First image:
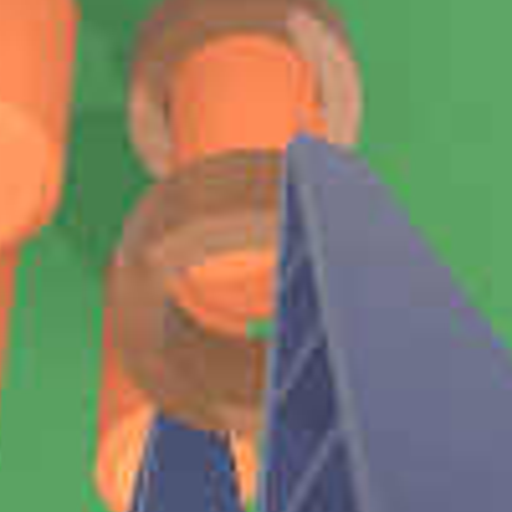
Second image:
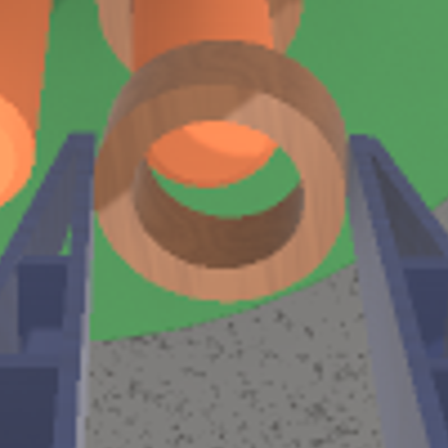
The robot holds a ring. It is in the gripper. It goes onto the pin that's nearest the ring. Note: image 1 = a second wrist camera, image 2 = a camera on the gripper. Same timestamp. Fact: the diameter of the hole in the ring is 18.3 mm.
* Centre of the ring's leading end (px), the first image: (257, 263)
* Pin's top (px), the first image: (255, 255)
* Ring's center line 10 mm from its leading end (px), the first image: (256, 326)
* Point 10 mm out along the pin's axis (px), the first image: (259, 307)
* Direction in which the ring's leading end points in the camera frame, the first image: [0.04, -0.62, 0.78]
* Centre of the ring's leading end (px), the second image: (226, 147)
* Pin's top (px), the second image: (207, 130)
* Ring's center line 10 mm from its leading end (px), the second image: (218, 194)
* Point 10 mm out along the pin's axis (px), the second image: (210, 175)
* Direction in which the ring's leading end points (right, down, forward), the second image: [0.12, -0.53, 0.84]
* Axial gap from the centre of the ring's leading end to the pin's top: 5.3 mm
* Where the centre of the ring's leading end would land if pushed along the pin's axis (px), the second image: (224, 124)
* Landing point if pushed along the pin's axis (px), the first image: (255, 237)

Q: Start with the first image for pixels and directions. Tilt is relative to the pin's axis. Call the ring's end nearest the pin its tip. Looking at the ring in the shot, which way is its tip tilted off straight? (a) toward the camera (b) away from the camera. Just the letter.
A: a

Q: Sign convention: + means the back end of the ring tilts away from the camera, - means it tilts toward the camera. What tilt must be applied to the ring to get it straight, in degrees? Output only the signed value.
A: -6

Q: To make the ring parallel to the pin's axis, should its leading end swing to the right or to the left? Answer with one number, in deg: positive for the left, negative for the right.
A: 3

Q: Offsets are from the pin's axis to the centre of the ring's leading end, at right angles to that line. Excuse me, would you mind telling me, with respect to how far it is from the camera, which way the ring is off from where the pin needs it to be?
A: Too near the camera

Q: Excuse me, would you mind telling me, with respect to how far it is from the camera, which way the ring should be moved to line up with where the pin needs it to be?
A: Farther from the camera
